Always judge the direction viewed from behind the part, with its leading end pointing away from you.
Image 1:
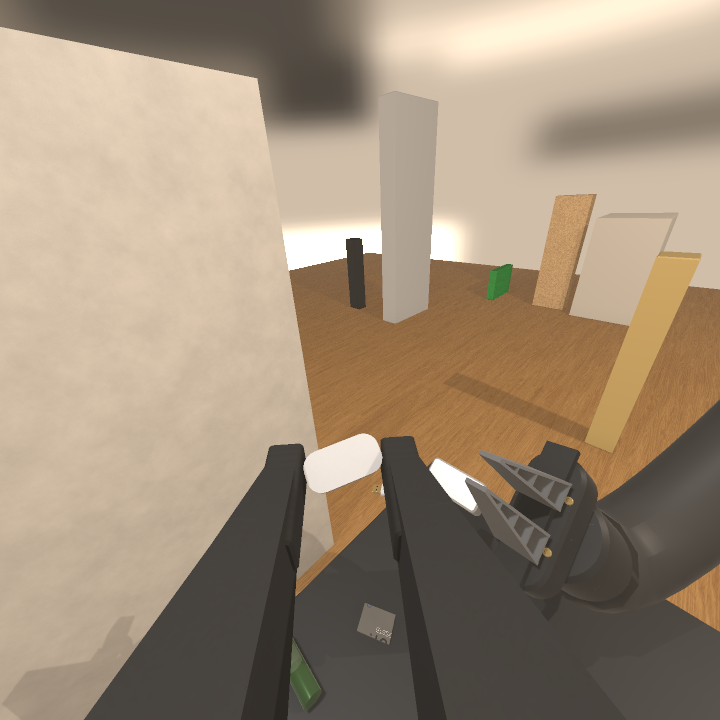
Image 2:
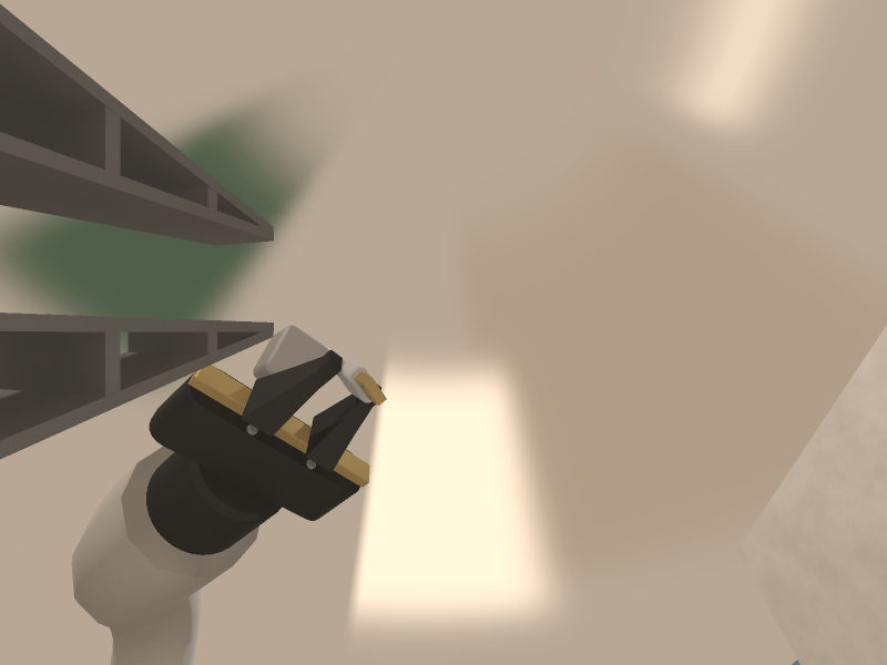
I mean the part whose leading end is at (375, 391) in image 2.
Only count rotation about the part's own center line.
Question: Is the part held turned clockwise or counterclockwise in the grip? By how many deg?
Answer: counterclockwise, 17°
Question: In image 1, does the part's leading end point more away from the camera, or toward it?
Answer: away
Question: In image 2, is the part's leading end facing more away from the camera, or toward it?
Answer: toward
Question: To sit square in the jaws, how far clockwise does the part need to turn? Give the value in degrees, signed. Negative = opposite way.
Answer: 17
